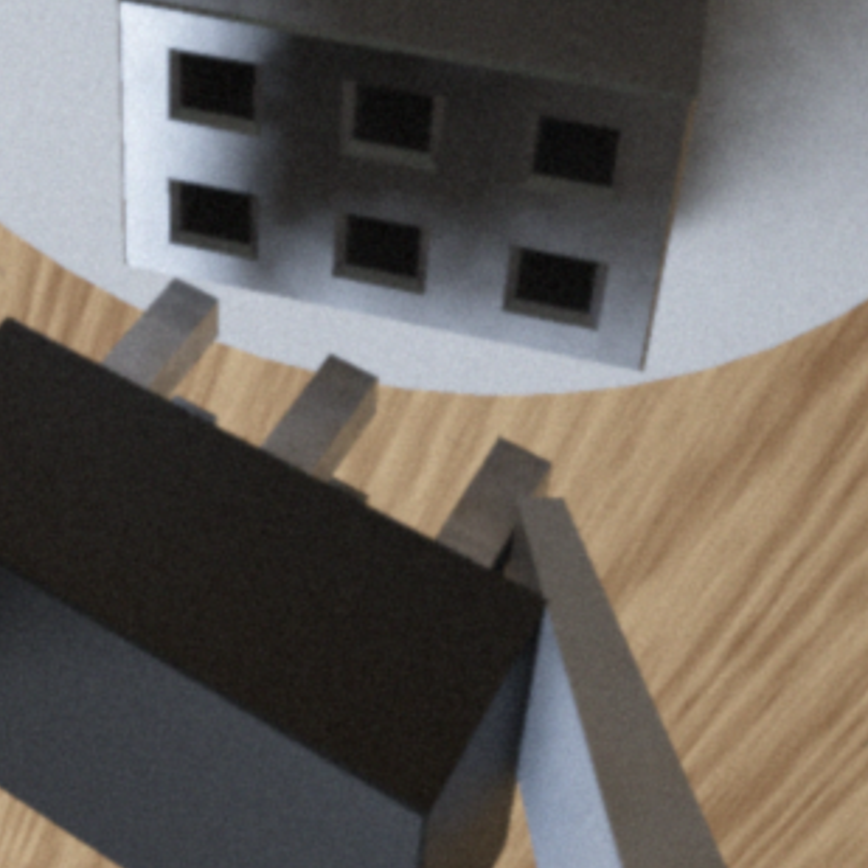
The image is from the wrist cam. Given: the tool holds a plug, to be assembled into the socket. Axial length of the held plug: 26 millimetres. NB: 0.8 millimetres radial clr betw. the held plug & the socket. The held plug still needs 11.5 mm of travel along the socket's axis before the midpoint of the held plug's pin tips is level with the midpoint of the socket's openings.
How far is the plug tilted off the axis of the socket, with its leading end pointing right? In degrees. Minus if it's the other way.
17

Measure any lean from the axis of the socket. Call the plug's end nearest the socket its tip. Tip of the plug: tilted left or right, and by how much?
Right by 17°

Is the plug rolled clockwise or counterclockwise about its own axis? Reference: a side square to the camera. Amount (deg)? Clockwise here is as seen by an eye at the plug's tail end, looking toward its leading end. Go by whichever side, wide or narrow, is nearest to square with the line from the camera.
19° counterclockwise

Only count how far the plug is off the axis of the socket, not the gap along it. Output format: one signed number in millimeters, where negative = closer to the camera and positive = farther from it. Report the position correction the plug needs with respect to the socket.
-12

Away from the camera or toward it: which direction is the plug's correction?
Toward the camera.

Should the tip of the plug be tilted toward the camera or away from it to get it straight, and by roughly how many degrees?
Away from the camera, 2°

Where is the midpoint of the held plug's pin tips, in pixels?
(348, 442)

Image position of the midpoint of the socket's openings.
(385, 191)

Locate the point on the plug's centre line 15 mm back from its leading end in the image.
(229, 612)

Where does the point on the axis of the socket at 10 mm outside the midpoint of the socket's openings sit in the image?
(356, 300)

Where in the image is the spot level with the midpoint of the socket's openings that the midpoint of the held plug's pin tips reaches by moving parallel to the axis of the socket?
(381, 315)
